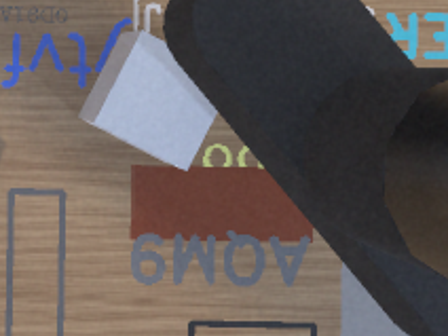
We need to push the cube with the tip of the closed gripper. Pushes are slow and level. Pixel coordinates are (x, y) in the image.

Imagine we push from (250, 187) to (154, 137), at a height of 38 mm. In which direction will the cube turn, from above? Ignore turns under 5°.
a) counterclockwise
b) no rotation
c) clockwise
c

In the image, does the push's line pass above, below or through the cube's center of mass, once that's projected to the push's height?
Below it

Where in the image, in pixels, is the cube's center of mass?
(152, 98)
